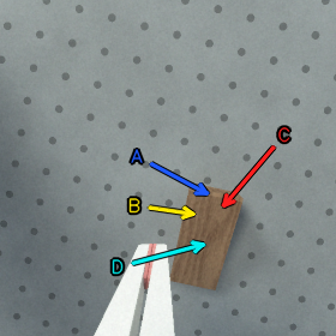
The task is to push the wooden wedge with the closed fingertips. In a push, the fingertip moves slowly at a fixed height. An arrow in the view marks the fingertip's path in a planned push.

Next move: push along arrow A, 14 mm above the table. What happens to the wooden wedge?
It slides, and turns clockwise by about 25° (seen from above).

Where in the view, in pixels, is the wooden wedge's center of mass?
[206, 226]

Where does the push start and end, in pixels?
From [151, 164] to [206, 193]
